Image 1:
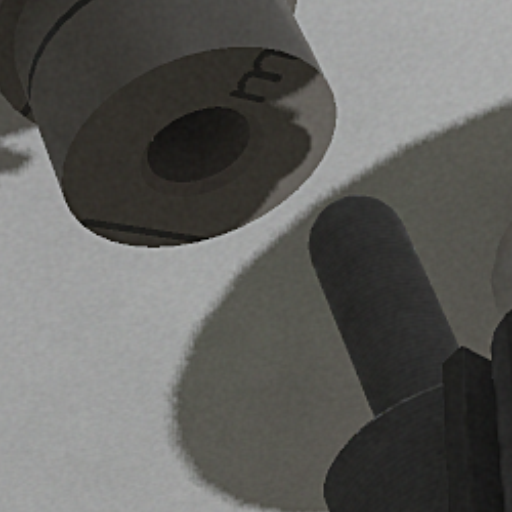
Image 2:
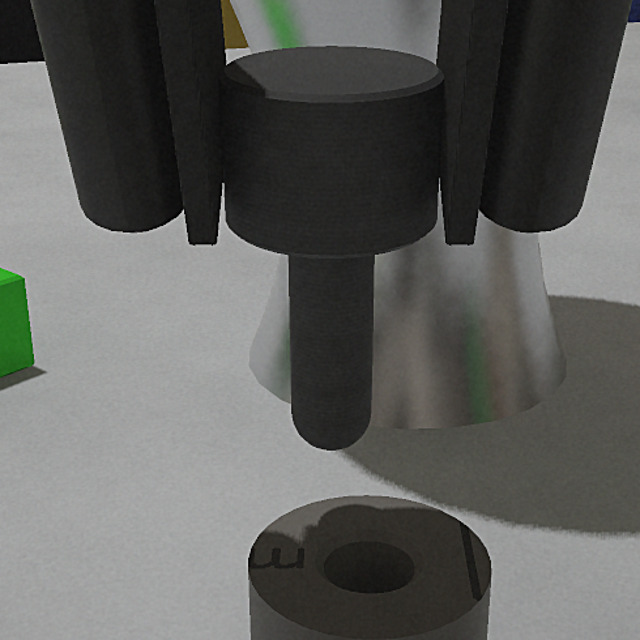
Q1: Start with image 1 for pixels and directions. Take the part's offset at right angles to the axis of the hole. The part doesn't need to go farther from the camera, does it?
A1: No, it doesn't.

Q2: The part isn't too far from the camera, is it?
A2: Yes, it is.

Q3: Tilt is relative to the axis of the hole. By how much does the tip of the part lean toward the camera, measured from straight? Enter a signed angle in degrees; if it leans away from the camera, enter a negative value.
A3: -3°

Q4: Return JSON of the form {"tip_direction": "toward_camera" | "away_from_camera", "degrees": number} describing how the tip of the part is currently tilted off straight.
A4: {"tip_direction": "away_from_camera", "degrees": 3}

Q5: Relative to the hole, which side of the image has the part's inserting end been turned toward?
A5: Right

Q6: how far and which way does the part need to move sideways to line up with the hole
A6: 8.3 mm left
